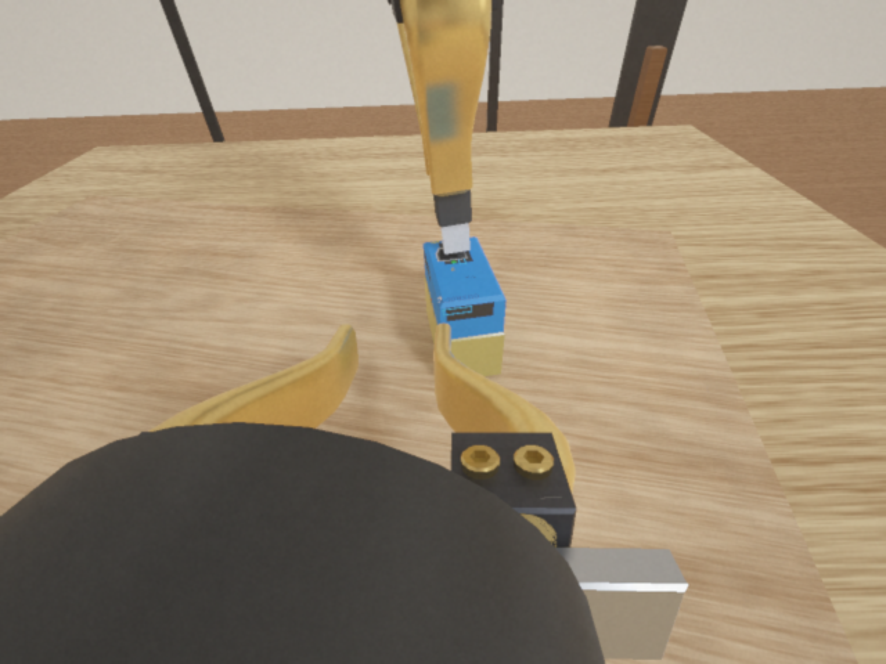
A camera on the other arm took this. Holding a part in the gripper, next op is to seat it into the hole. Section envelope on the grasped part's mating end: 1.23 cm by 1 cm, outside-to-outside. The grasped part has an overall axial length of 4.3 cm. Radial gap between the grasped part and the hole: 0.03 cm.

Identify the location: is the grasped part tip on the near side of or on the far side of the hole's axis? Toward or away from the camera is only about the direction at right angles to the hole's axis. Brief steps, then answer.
Tip at (455, 246), hole at (450, 253)
Gap along the axis ≈ 0.7 mm
Pushed straight in, it lands at (455, 248)
Its miss has a component of 5.4 px to the far side
Scale that way ≈ 1.07 px/mm
Offset = 5.4 / 1.07 = 5.0 mm
Answer: far side
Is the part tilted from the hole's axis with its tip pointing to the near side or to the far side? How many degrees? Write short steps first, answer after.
If it were straight, the part would be seen about 60° from end-on
It's seen about 57° from end-on
Its tail end leans 60 - 57 = 3° to the near side, so its tip points to the far side
Answer: 3° to the far side
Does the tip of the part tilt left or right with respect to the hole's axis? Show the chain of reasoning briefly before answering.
Tip at (455, 246)
20 mm back along its center line: (452, 209)
If it were straight, that would be at (455, 208)
The difference has a component of 2.7 px left
At about 2.2 px/mm, that's 2.7 / 2.2 = 1.2 mm
Its tail end leans asin(1.2 / 20) = 3° that way, so its tip points right
Answer: right
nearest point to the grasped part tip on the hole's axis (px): (450, 252)
